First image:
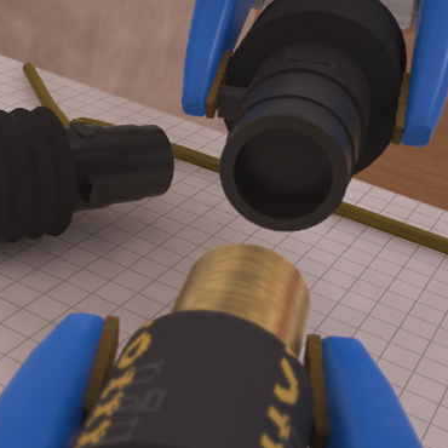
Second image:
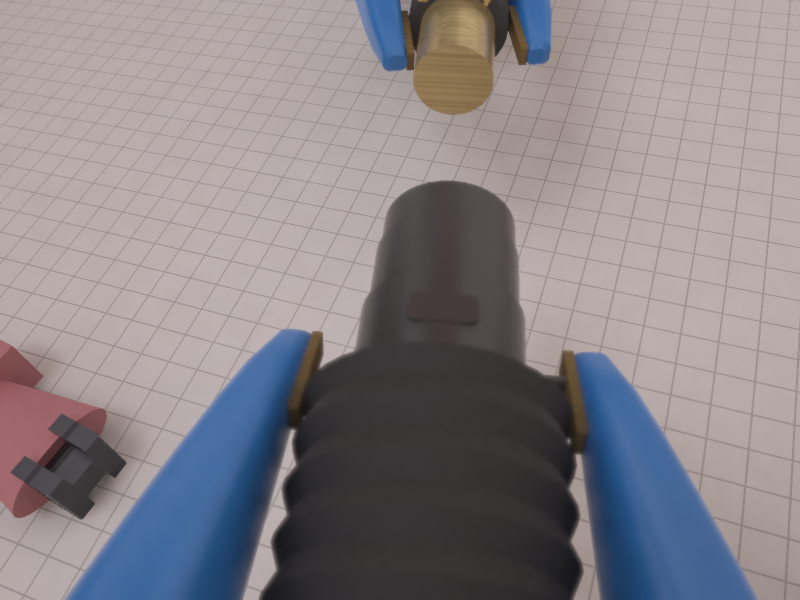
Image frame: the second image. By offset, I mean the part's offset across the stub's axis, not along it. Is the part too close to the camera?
No.
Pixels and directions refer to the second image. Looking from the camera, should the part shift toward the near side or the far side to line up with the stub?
Near side
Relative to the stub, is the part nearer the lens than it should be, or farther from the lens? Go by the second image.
Farther
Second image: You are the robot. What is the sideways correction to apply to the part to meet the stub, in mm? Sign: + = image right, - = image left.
-2 mm
